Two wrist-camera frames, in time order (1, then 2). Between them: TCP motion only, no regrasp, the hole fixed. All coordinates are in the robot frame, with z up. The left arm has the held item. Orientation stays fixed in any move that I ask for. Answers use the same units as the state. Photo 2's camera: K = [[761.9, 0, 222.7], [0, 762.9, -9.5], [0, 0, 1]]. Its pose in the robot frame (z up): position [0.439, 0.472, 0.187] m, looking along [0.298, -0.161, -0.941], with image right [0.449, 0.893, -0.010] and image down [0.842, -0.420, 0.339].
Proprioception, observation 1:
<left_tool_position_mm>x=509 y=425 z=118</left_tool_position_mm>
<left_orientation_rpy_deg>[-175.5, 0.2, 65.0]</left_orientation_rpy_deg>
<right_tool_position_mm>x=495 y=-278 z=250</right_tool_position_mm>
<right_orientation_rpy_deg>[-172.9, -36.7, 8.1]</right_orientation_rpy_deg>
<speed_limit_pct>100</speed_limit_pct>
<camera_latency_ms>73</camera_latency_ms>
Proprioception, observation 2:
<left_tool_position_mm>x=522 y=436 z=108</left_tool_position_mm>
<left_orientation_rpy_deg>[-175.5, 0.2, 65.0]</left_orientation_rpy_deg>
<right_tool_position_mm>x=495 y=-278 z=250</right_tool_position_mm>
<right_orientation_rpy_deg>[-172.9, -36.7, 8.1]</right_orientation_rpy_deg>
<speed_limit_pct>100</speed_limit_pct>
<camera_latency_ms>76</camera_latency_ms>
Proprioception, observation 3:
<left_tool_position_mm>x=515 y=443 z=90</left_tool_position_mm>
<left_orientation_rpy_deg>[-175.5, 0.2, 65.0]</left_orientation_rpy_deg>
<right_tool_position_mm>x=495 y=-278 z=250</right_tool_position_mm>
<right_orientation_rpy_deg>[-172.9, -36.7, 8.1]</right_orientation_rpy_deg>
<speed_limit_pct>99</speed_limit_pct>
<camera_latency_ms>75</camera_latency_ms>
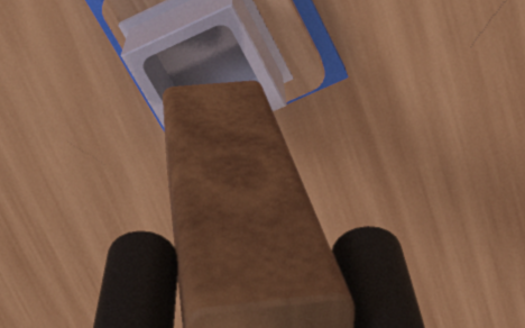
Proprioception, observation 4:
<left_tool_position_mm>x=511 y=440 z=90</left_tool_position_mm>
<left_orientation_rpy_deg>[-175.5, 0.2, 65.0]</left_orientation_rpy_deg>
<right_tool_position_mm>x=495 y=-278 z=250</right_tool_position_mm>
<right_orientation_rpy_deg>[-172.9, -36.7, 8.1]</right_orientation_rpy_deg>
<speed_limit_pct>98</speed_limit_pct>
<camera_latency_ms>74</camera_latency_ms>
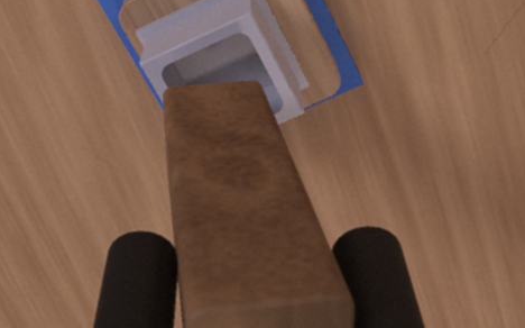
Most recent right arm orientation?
[-172.9, -36.7, 8.1]

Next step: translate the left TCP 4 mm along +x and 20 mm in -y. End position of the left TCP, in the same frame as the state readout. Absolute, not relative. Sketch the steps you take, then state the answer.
Now at x=511 y=440 z=90
Move by x=4 y=-20 z=0
x: 511 + 4 = 515
y: 440 - 20 = 420
z: 90 + 0 = 90
So: x=515 y=420 z=90
